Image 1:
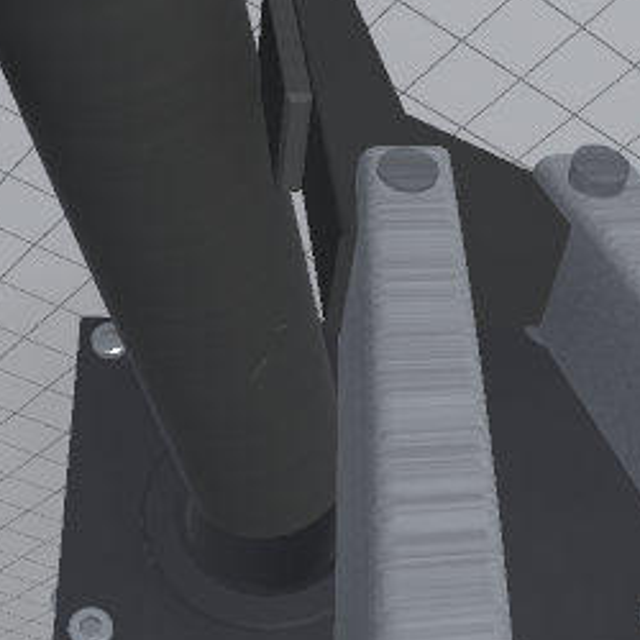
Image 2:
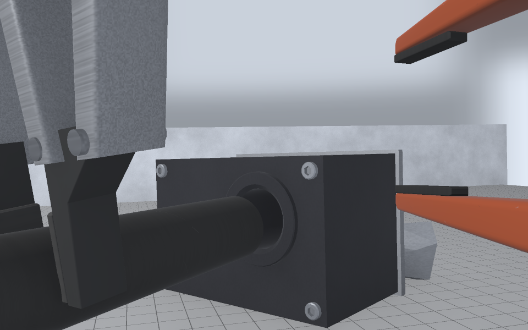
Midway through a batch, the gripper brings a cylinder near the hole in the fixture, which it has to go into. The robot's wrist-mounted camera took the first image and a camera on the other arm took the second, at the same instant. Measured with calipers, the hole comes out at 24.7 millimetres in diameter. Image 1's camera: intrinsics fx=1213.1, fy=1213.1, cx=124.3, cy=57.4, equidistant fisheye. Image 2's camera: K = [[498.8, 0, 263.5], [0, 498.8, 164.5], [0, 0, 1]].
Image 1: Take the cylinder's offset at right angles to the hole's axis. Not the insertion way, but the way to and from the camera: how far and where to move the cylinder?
1.4 mm closer to the camera
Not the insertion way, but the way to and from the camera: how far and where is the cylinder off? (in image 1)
1.4 mm too far from the camera
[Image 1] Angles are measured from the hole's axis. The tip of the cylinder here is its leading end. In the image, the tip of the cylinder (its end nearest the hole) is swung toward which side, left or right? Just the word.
right
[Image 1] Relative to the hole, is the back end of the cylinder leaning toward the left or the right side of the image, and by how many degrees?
Toward the left side, 13.2 degrees
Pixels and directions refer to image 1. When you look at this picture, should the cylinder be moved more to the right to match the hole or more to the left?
right
